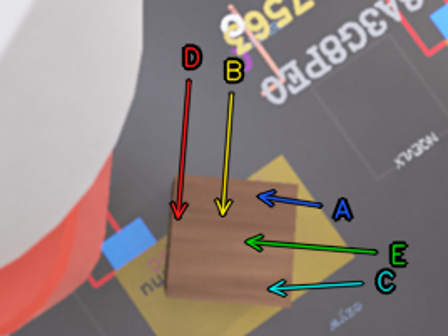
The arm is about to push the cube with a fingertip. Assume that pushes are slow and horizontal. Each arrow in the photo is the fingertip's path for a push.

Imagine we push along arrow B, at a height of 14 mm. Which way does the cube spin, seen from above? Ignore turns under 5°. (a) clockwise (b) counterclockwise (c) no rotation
c
